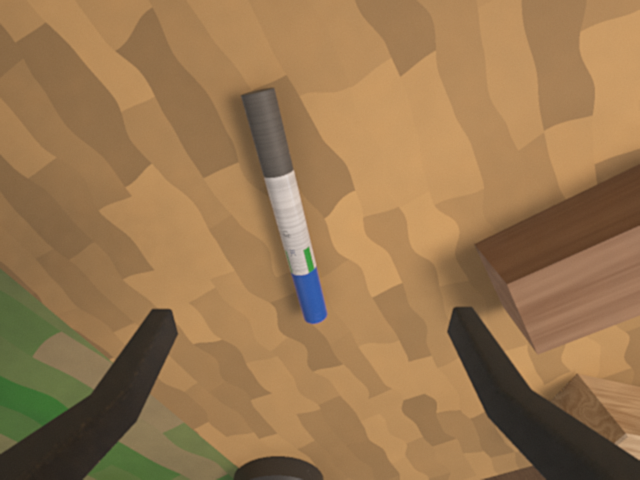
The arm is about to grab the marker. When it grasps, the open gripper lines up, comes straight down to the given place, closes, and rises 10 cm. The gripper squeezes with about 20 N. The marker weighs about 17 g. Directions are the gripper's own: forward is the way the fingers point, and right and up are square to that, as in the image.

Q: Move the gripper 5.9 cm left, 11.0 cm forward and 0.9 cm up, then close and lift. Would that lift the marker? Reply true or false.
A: false
